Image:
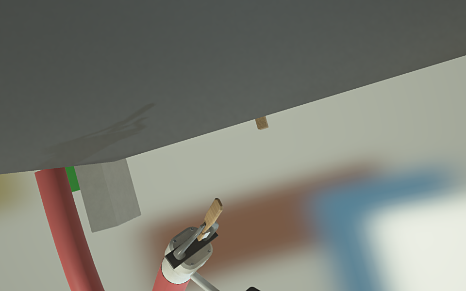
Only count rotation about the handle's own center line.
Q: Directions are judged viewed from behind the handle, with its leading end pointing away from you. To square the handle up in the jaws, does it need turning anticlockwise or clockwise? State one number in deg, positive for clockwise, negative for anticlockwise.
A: 14.7
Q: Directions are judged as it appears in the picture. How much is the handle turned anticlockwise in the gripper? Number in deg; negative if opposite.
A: -14.7
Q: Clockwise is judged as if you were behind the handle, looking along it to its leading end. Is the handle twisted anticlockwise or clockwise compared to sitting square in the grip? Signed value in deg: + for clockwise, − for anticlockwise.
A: -14.7
